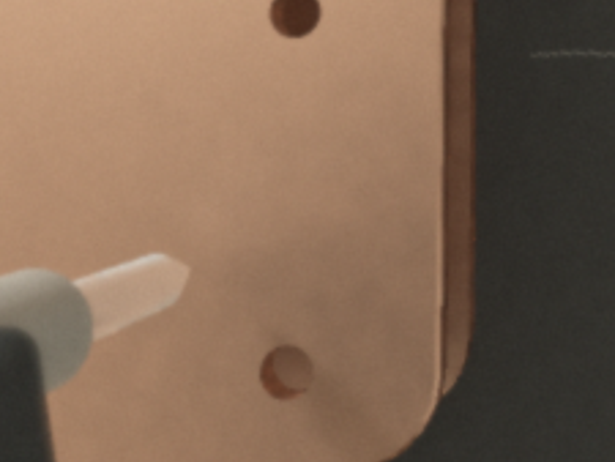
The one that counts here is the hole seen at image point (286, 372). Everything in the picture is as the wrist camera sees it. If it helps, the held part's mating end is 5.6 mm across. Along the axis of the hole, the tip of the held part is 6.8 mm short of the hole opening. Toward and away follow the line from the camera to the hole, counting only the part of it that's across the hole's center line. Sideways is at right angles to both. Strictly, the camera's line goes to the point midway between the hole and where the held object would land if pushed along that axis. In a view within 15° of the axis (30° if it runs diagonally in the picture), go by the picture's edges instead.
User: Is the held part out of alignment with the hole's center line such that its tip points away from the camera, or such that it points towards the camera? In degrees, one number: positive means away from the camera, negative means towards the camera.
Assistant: 0.0
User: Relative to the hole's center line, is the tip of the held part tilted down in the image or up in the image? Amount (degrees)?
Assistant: 0.0°
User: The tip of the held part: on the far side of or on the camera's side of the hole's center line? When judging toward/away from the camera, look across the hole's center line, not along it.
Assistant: Far side
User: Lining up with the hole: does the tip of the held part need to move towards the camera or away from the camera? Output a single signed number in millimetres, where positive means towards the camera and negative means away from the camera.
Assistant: 2.2
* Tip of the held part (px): (186, 270)
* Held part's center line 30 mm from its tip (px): (62, 319)
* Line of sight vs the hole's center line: 19.3°
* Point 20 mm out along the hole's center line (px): (229, 418)
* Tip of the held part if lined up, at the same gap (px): (268, 386)
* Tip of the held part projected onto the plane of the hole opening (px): (207, 261)
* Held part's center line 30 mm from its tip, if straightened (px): (62, 319)
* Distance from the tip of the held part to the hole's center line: 15.8 mm
